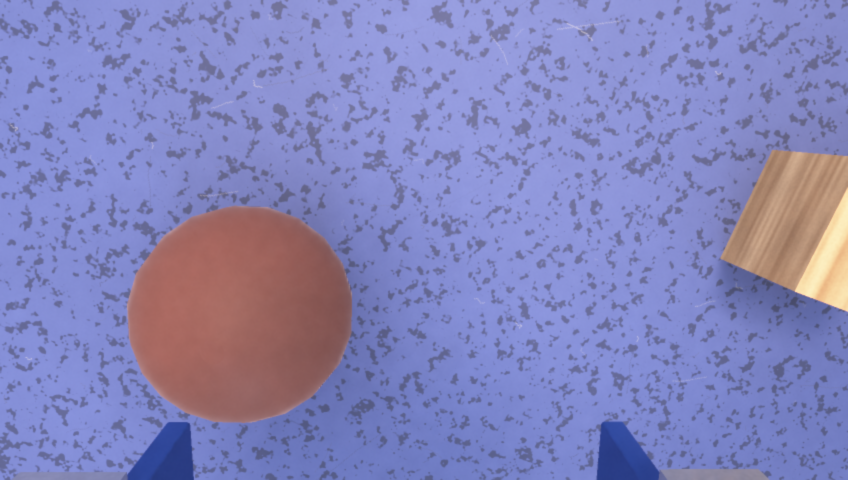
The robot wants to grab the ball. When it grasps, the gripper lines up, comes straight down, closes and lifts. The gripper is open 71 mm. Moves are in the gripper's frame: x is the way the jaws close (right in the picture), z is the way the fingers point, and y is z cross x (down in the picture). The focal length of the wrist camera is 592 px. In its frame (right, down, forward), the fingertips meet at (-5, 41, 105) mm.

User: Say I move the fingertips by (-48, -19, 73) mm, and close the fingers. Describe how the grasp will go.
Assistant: It's held firmly, and lifts cleanly.

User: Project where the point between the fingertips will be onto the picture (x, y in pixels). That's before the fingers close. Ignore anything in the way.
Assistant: (234, 267)

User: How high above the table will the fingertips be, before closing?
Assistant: 37 mm

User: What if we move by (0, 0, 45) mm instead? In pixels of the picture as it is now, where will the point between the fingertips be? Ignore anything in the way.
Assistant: (399, 368)

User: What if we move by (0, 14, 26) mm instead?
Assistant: (398, 460)

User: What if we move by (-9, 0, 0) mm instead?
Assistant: (348, 472)
